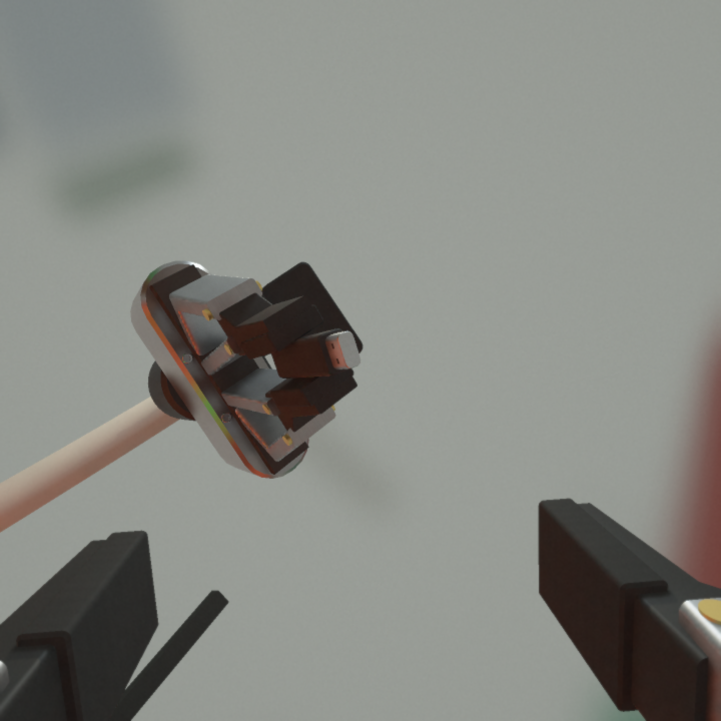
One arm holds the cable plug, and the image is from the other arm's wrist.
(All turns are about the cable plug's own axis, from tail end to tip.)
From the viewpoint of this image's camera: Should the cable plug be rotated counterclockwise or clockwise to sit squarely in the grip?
Counterclockwise
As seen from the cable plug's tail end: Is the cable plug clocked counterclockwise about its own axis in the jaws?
Yes
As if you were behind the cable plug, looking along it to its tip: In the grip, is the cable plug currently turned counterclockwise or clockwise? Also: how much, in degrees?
Counterclockwise, 13°
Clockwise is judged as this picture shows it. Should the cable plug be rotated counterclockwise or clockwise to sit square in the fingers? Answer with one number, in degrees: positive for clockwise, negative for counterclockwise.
-13
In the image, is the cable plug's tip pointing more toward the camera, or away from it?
Toward
